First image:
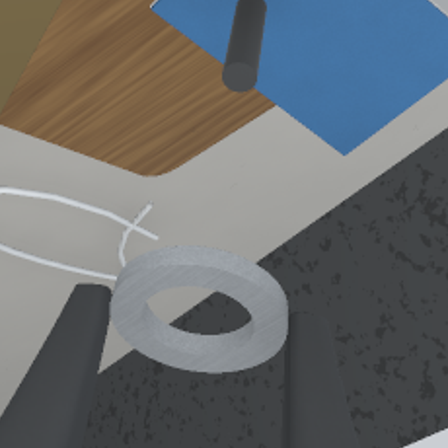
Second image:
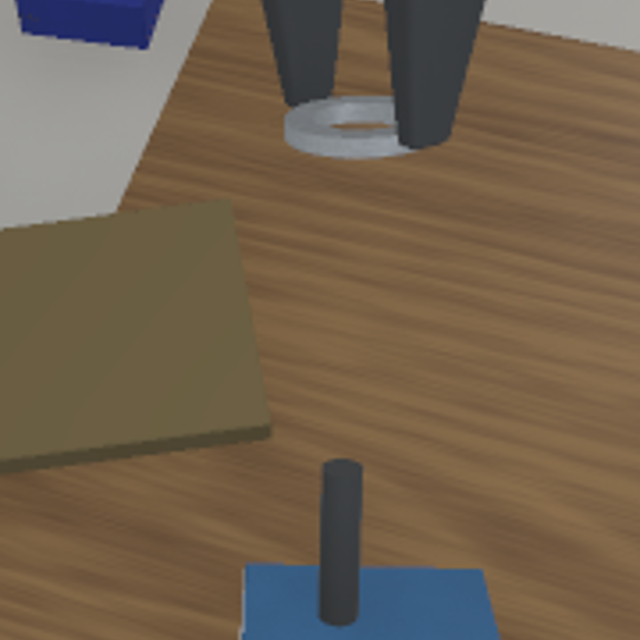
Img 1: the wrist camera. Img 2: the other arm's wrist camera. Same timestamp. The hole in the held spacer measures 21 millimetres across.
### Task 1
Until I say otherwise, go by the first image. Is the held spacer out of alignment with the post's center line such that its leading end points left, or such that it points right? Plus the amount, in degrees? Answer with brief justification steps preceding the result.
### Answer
Leading end at (200, 302)
10 mm back along its center line: (193, 349)
If it were straight, that would be at (192, 347)
The difference has a component of 1.8 px right
At about 5.64 px/mm, that's 1.8 / 5.64 = 0.3 mm
Its rear end leans asin(0.3 / 10) = 2° that way, so its leading end points left
Answer: 2° left
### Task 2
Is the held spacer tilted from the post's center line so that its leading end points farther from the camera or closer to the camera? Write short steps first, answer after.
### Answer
If it were straight, the held spacer would be seen about 51° from end-on
It's seen about 55° from end-on
Its rear end leans 55 - 51 = 4° farther from the camera, so its leading end points closer to the camera
Answer: closer
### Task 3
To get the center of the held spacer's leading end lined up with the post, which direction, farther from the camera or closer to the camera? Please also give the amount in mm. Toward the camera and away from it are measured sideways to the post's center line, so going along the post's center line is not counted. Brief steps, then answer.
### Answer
The first image: leading end at (200, 302), post at (239, 77)
The second image: leading end at (360, 135), post at (342, 467)
Let g be the gap along the axis, d the offset away from the first image's camera, and s the offset to the right in the first image
s ≈ -0.1 mm
In the first image it looks 43.0 mm out along the axis: 0.56 g + 0.83 d = 43.0
In the second image it looks 72.0 mm out along the axis: 0.89 g - 0.26 d - 0.37 s = 72.0
Solving: g = 80.2 mm, d = -2.3 mm
Answer: 2.3 mm farther
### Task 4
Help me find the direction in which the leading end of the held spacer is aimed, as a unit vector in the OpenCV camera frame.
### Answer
[0.14, -0.60, 0.79]
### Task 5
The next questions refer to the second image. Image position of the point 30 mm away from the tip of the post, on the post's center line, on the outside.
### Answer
(346, 351)
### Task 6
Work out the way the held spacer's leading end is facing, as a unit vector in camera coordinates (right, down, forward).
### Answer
[0.06, 0.90, 0.43]
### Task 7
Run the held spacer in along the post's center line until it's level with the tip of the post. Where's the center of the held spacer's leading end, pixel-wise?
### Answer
(350, 465)
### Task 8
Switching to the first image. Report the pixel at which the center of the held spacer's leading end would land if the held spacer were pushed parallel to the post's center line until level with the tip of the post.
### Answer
(240, 70)
